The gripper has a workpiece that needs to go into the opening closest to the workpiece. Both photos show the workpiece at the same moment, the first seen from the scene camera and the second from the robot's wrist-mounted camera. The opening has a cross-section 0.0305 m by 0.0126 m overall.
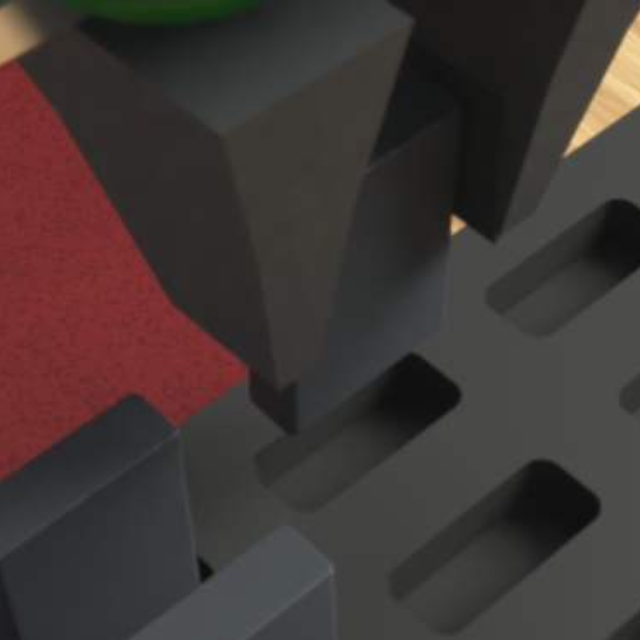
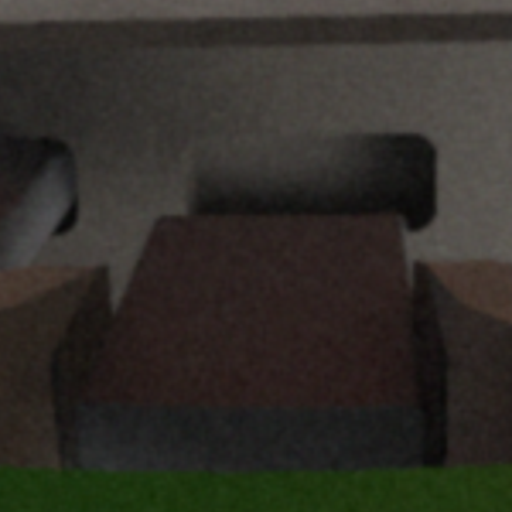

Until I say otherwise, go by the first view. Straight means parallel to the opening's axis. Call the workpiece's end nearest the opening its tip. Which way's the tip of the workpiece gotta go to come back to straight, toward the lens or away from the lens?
Toward
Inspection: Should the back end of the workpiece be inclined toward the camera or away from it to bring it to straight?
The back end should be inclined 3.2° away from the camera.
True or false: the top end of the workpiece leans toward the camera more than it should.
True
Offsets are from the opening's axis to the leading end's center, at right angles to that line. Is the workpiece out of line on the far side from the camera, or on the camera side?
On the camera side, 3.5 mm.
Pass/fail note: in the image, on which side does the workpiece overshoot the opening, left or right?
Left
